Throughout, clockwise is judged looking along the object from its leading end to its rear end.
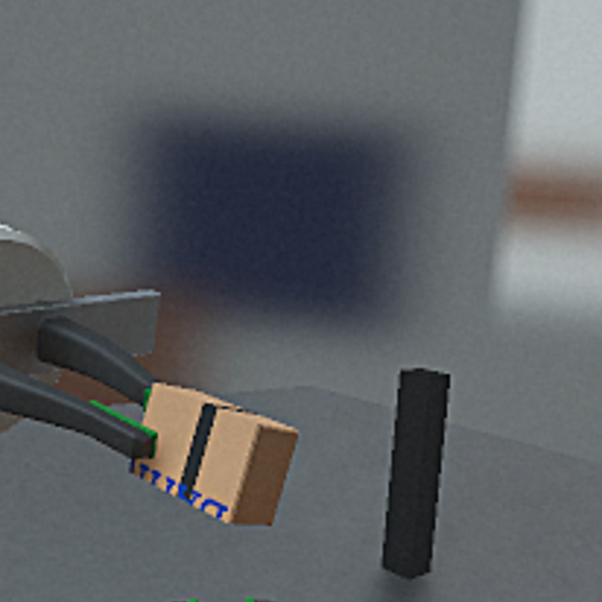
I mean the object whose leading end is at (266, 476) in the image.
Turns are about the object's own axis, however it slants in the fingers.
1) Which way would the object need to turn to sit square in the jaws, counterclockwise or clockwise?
Counterclockwise
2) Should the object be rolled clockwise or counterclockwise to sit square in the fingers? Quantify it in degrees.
Counterclockwise, 17°
